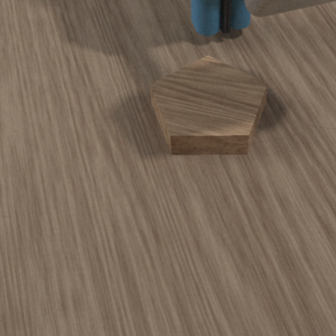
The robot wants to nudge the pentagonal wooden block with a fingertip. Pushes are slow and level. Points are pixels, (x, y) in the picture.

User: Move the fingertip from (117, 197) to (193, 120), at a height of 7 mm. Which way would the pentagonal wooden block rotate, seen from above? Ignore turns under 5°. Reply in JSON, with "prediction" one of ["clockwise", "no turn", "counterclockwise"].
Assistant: {"prediction": "no turn"}
